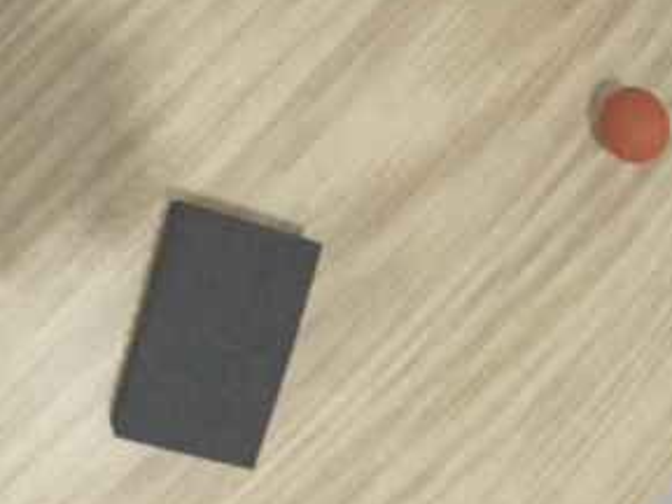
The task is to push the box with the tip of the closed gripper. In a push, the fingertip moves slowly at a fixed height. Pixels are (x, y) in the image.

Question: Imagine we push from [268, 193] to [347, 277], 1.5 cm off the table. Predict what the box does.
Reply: It slides, and turns clockwise by about 20° (seen from above).
